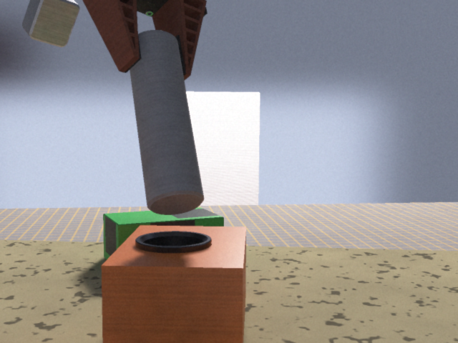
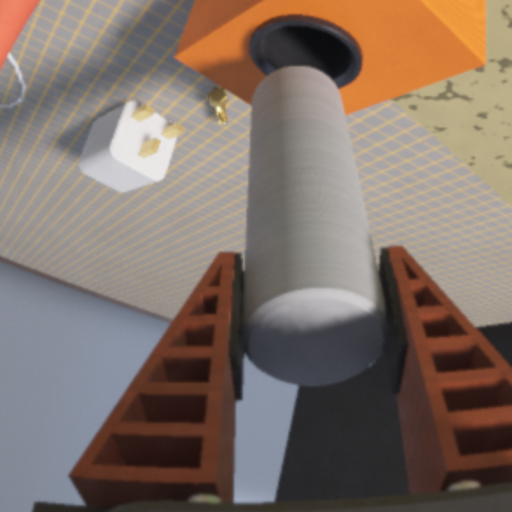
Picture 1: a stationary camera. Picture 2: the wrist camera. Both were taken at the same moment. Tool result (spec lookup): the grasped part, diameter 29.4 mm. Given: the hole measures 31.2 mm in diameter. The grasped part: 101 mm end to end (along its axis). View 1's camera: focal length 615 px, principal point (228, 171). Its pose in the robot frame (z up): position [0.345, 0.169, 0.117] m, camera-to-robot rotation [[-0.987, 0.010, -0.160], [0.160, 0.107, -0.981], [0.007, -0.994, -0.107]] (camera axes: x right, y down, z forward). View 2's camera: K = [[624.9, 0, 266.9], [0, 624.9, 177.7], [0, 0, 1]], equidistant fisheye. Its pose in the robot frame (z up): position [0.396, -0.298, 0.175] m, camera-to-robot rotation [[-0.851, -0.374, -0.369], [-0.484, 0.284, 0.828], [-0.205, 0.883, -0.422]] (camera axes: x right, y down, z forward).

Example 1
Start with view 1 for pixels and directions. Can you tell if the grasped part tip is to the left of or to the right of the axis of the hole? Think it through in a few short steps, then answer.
Tip at (176, 204), hole at (173, 238)
Gap along the axis ≈ 17.7 mm
Pushed straight in, it lands at (176, 238)
Its miss has a component of 2.7 px right
Scale that way ≈ 1.95 px/mm
Offset = 2.7 / 1.95 = 1.4 mm
=> Right

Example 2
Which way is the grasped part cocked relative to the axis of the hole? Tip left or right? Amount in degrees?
Right, 8°

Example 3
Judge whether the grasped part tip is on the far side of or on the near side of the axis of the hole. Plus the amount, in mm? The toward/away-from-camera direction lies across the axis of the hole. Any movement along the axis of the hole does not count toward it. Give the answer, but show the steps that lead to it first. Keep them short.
View 1: tip at (176, 204), hole at (173, 238)
View 2: tip at (296, 105), hole at (304, 59)
Let g be the gap along the axis, d the offset away from view 1's camera, and s the offset to the right in view 1
s ≈ 1.4 mm
In view 1 it looks 17.0 mm out along the axis: 0.98 g + 0.21 d = 17.0
In view 2 it looks 15.2 mm out along the axis: 0.81 g - 0.52 d + 0.29 s = 15.2
Solving: g = 17.6 mm, d = -1.1 mm
=> Near side, 1.1 mm

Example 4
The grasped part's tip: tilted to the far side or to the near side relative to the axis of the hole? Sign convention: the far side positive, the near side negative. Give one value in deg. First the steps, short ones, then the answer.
If it were straight, the grasped part would be seen about 81° from end-on
It's seen about 112° from end-on
Its tail end leans 112 - 81 = 31° to the far side, so its tip points to the near side
=> -31
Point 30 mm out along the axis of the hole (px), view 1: (173, 180)
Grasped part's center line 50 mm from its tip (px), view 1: (163, 120)
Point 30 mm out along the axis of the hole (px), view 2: (288, 134)
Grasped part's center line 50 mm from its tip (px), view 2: (304, 194)
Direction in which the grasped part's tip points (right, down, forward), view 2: [0.00, -0.56, 0.83]
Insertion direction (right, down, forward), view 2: [0.20, -0.88, 0.42]
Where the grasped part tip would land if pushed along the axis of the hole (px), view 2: (305, 62)
